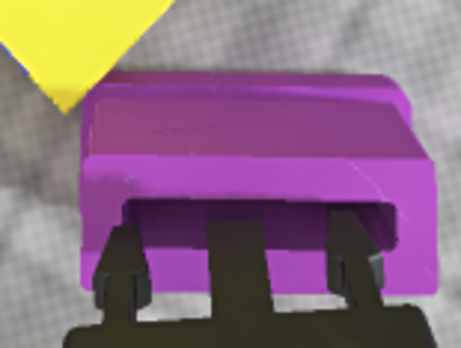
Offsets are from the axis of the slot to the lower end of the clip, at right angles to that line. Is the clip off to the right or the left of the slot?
It's off to the left.
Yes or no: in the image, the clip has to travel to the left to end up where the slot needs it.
No
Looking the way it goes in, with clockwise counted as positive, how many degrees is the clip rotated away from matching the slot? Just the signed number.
-5
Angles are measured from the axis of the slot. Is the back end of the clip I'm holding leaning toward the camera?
No.
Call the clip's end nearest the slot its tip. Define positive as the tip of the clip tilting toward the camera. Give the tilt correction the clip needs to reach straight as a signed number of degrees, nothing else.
-6
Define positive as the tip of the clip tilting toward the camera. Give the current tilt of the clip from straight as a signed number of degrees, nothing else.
6
